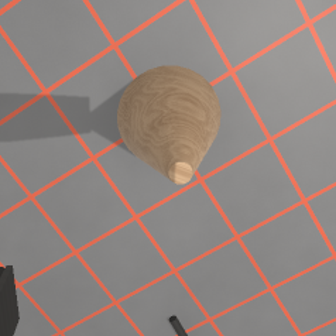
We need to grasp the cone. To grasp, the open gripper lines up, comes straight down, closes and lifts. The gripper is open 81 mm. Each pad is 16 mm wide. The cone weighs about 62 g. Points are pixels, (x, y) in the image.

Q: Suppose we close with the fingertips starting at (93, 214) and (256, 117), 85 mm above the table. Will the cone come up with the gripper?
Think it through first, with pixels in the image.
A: Way in: clear.
The fingers overlap it by 5 mm from their tips.
Width at the pads: 13 mm
Once gripped, the pads press on it about 15° from head-on.
Weight: about 62 g
Center of mass: (171, 130), 0 mm horizontally from the middle of where it's gripped
The pads can hold that.
Answer: Yes.
